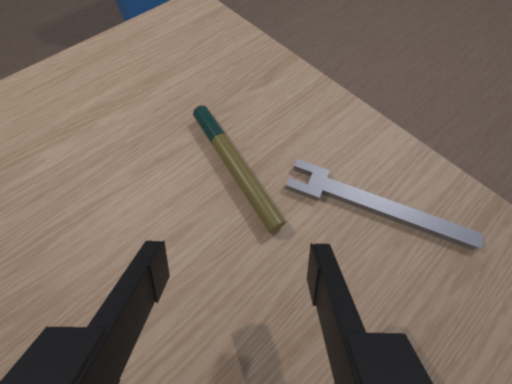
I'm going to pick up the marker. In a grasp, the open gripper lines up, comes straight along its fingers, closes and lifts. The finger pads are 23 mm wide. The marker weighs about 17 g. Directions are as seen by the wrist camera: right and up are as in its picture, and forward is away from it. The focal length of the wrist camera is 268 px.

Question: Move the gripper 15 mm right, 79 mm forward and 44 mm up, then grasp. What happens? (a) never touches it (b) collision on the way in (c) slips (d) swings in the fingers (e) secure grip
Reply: c

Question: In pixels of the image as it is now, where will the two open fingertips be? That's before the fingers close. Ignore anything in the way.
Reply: (217, 180) and (307, 182)

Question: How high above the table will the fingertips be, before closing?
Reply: 19 mm
